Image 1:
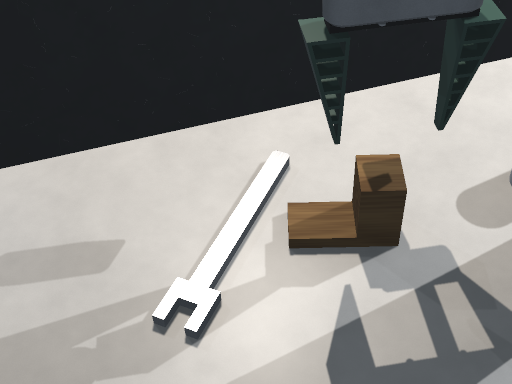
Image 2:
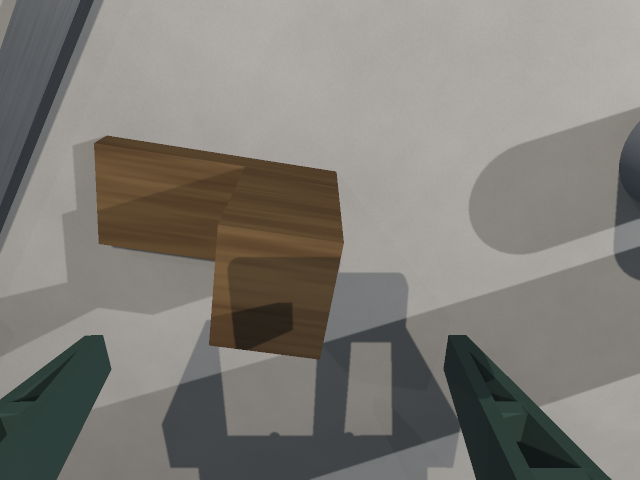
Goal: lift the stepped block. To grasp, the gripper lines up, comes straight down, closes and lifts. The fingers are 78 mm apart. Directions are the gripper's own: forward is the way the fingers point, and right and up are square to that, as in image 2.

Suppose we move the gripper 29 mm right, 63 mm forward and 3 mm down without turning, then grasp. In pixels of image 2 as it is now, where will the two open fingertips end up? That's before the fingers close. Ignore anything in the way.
[264, 241] and [485, 241]

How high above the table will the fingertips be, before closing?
37 mm

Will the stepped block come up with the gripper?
No

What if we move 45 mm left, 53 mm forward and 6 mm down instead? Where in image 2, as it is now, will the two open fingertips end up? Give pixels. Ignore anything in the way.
[40, 264] and [272, 264]
